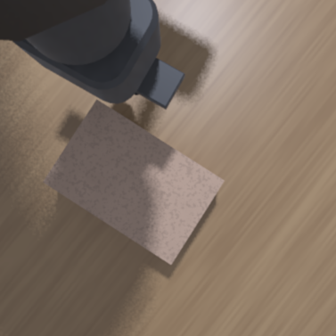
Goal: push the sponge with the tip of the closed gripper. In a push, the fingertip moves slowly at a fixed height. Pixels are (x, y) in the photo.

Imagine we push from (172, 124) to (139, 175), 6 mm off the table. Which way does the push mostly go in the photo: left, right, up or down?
down

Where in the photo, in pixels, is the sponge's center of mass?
(136, 180)

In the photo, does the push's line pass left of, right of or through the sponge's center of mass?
Through it

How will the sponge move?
It slides along with almost no turn.
